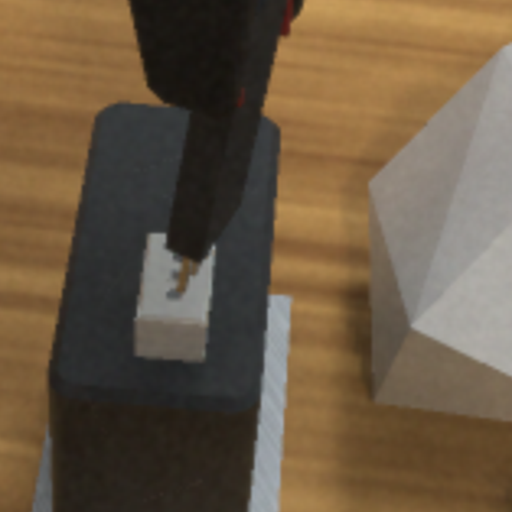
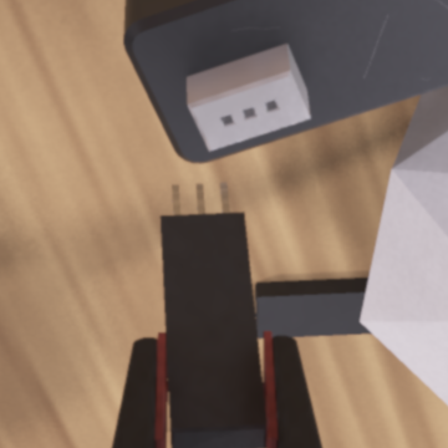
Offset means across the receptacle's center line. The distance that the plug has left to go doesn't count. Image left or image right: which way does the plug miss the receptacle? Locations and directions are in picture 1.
Image right

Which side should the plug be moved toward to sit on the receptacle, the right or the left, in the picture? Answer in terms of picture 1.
left

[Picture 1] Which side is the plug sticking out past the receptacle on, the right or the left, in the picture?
right

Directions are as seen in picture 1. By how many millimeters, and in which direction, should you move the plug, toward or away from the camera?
6.7 mm away from the camera

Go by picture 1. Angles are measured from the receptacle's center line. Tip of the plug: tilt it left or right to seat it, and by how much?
Right by 6°

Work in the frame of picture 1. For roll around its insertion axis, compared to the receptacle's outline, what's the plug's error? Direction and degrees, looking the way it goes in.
Clockwise 20°

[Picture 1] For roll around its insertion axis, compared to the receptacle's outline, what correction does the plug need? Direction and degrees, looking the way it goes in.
Counterclockwise 20°

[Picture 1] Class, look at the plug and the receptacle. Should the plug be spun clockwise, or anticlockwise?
anticlockwise
